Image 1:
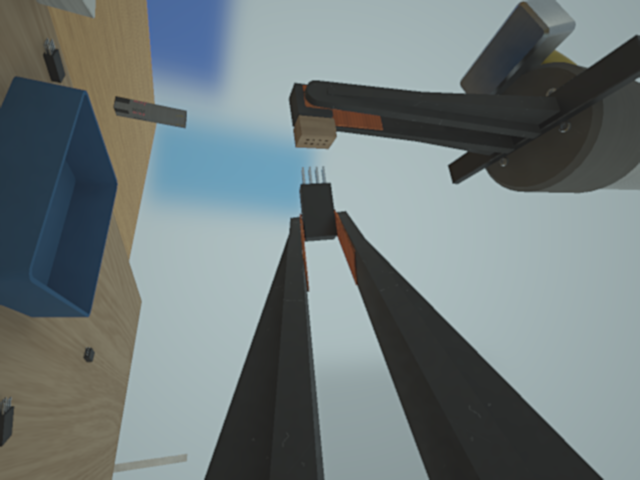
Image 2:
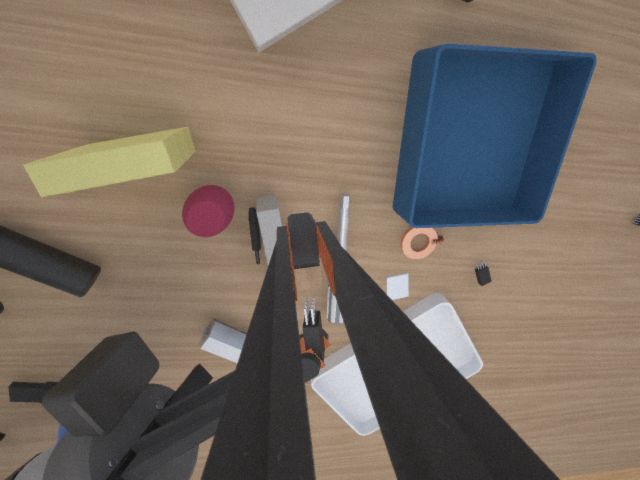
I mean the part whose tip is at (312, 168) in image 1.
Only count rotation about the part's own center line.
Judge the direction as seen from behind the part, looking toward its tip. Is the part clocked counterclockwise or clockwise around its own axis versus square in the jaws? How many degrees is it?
8° clockwise
